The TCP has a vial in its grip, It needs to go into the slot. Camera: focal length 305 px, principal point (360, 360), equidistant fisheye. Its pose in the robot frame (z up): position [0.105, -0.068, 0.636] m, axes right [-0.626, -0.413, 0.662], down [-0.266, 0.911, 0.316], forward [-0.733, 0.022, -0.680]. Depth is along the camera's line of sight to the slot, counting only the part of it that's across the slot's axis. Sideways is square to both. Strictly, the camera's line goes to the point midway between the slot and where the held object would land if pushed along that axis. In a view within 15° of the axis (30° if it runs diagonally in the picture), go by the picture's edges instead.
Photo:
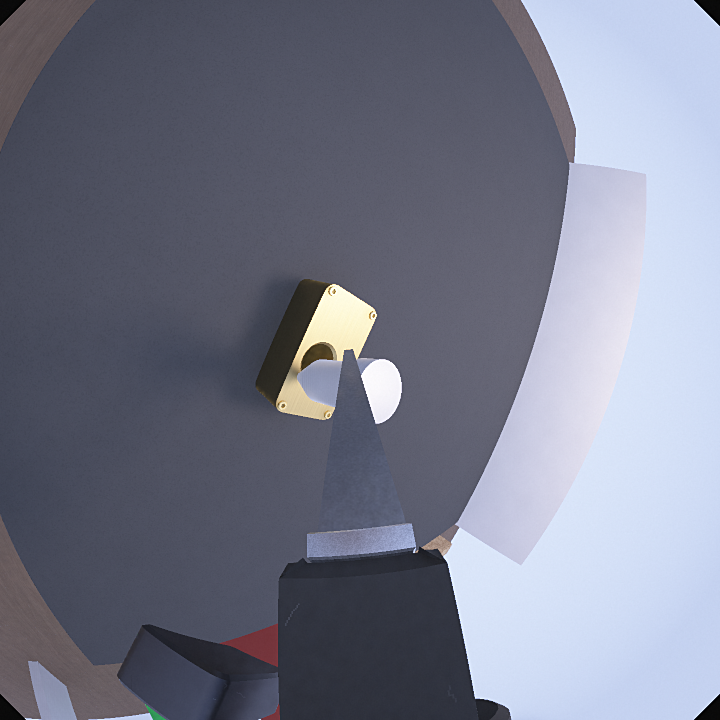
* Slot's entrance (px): (319, 363)
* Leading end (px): (301, 377)
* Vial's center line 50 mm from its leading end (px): (347, 385)
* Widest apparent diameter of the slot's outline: 39 px
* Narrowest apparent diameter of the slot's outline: 30 px
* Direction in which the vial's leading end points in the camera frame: [-0.68, -0.05, 0.73]
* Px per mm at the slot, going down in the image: 1.4
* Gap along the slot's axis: 2 mm
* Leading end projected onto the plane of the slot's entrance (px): (299, 375)
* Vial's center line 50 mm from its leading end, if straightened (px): (346, 407)
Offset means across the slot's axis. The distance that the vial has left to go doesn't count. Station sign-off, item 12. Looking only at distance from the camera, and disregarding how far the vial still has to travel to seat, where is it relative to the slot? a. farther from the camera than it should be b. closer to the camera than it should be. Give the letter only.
b
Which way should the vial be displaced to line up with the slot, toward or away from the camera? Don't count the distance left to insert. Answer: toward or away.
away
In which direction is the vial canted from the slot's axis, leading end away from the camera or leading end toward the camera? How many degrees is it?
Away, 9°
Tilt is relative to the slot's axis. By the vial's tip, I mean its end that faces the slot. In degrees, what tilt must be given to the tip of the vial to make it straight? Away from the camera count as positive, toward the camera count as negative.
-9°
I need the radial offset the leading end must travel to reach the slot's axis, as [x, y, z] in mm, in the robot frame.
[-12.3, -13.2, 0.0]
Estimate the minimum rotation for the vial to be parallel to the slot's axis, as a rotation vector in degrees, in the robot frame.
[-14, -6, 0]
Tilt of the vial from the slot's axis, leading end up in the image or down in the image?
Down
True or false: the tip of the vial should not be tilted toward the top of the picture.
False
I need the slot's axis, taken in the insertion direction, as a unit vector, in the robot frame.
[0.00, 0.00, -1.00]
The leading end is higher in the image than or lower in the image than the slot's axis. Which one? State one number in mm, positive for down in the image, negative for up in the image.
15
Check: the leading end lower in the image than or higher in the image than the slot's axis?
Lower
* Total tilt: 15°
